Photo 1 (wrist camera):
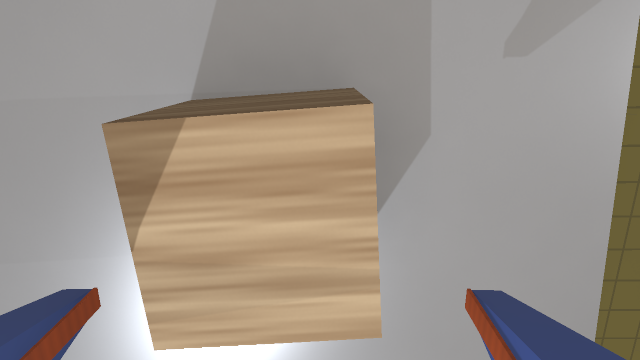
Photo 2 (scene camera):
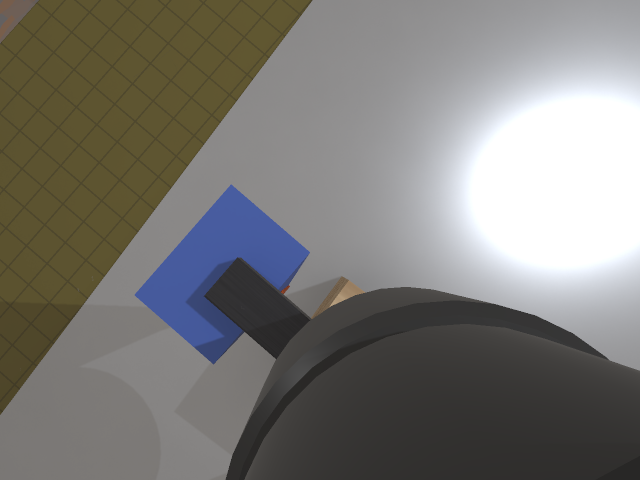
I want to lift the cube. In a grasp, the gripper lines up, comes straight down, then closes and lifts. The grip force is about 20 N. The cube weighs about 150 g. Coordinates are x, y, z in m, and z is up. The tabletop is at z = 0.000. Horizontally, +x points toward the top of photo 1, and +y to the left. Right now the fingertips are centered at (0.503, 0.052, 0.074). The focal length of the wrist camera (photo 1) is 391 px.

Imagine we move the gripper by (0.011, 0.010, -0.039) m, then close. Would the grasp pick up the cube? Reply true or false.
true

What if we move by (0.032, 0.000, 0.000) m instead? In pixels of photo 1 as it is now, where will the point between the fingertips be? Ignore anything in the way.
(277, 159)

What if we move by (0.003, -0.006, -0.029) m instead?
(312, 233)

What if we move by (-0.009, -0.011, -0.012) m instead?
(328, 300)

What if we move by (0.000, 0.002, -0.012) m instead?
(279, 270)

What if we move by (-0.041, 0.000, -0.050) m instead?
(298, 318)

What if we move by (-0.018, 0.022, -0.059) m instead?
(243, 250)
